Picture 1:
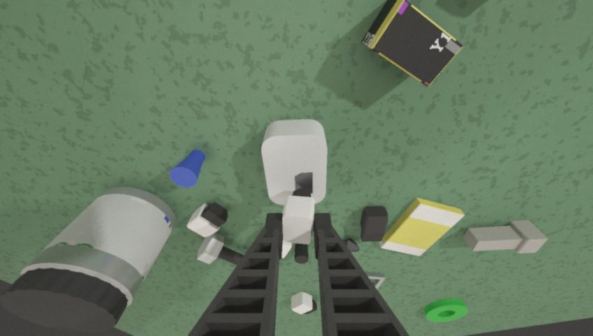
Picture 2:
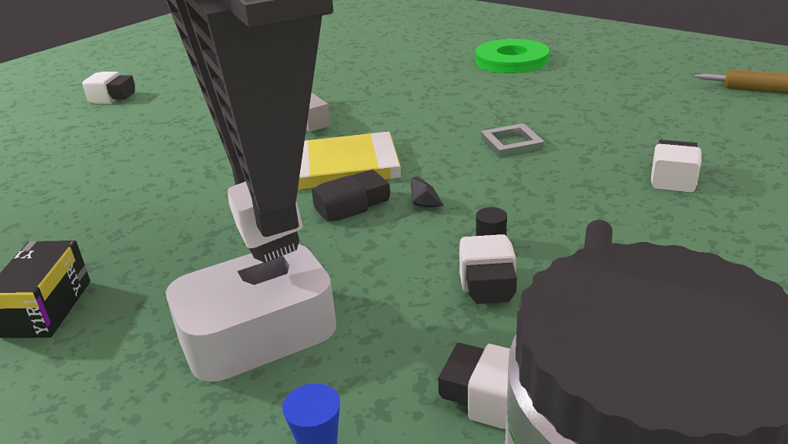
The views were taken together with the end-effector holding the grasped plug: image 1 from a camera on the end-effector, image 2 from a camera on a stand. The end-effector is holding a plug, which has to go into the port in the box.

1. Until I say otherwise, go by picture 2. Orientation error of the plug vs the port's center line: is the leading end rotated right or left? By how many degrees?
5° right
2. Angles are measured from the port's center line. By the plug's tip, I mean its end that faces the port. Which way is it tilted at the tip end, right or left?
right
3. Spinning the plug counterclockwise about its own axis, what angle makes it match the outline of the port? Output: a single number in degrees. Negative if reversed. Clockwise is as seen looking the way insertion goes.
2
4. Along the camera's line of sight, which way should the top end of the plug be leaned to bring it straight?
Away from the camera
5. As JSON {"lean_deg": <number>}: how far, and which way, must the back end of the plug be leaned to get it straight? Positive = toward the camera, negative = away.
{"lean_deg": -8}
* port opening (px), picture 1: (303, 183)
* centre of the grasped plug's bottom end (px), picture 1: (302, 199)
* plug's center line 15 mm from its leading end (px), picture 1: (299, 214)
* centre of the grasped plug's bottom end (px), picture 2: (276, 247)
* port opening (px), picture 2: (265, 271)
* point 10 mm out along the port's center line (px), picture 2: (261, 250)
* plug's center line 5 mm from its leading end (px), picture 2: (273, 238)
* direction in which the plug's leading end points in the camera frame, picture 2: [0.11, 0.75, 0.65]
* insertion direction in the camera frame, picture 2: [0.06, 0.85, 0.53]
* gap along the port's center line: 10.0 mm
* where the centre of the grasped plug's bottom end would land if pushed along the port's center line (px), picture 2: (279, 268)
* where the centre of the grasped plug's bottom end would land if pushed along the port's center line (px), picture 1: (301, 189)
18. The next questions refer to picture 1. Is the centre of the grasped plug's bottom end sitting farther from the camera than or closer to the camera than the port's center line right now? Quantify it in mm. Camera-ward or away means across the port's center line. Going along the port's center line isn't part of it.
5.5 mm farther
